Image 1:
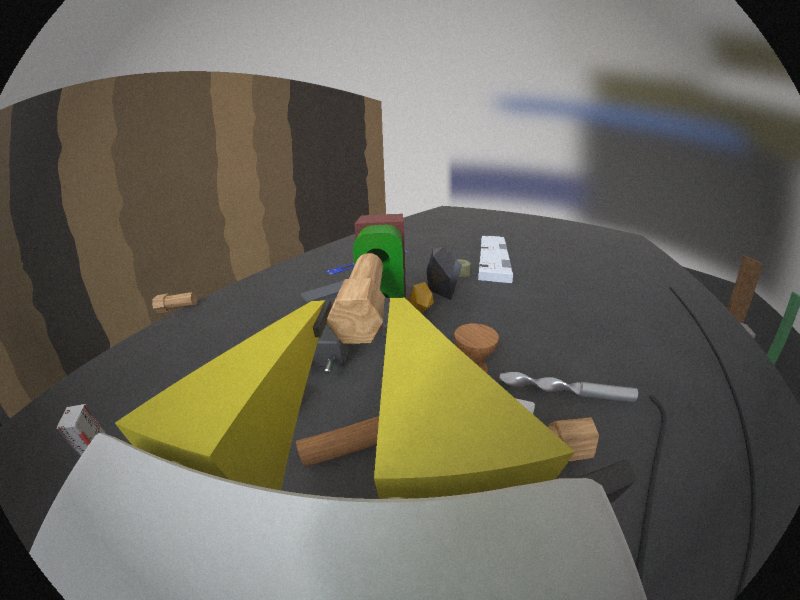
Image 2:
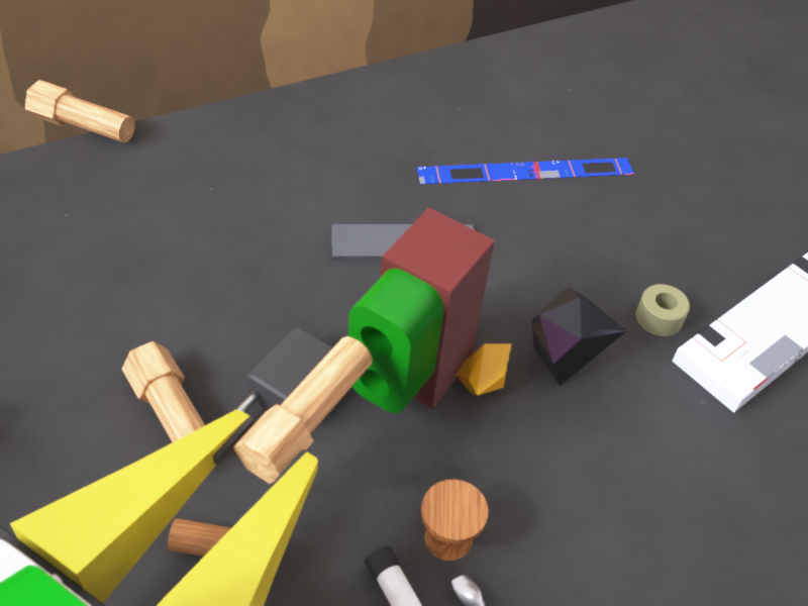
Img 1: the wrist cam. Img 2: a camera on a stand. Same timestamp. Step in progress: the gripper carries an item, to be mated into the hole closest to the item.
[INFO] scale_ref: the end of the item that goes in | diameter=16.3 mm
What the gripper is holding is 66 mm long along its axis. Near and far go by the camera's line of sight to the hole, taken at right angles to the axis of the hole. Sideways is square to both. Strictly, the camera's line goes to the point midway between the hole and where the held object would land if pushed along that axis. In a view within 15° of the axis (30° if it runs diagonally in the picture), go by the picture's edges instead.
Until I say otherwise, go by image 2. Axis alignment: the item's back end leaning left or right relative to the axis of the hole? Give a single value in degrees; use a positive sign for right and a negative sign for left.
0
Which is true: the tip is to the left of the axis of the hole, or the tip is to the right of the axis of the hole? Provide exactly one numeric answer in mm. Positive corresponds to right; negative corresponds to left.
-4
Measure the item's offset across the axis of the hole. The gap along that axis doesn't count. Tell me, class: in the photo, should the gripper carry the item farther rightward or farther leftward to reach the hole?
It should carry it farther rightward.
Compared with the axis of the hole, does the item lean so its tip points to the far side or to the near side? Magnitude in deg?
0°
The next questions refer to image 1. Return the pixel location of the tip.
(369, 266)
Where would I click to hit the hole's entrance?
(376, 261)
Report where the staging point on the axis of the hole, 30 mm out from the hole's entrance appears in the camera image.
(372, 278)
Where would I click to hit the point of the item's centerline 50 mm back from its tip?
(358, 304)
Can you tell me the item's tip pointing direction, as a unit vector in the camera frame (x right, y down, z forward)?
[-0.01, -0.44, 0.90]
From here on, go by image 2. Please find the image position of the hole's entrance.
(376, 341)
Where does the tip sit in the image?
(356, 351)
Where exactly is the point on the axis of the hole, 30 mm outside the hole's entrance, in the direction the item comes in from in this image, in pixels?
(335, 388)
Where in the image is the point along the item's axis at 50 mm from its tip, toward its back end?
(282, 434)
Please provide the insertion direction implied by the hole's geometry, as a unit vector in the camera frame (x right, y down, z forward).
[0.55, -0.61, 0.57]
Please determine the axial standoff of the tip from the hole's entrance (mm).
10 mm
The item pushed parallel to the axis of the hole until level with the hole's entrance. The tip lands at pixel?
(369, 337)
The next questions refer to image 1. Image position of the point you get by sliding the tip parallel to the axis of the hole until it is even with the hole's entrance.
(370, 261)
